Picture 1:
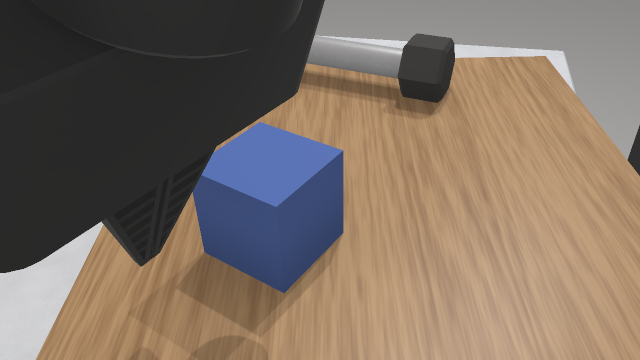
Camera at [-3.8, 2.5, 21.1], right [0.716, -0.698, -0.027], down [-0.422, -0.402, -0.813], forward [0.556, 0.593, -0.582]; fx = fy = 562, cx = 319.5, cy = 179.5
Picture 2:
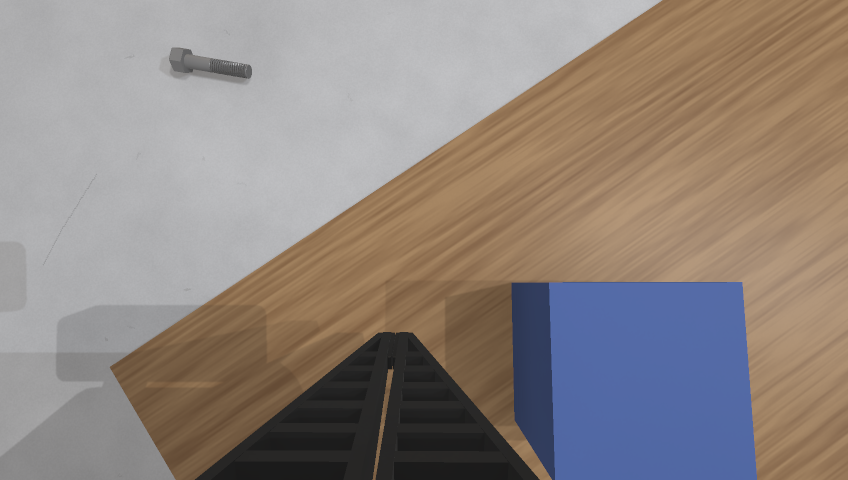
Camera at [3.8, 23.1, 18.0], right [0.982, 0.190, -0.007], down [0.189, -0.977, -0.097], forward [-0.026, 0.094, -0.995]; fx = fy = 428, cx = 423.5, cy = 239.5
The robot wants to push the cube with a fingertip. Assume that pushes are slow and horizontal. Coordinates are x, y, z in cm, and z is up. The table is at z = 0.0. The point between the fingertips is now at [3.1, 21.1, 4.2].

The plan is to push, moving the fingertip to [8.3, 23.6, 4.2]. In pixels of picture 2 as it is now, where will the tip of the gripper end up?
[569, 291]

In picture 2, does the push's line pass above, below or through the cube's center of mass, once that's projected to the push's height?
Above it

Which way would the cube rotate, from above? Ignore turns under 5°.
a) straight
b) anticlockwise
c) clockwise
c

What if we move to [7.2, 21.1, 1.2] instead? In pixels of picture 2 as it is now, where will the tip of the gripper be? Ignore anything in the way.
[505, 348]

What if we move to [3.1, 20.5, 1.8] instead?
[397, 345]
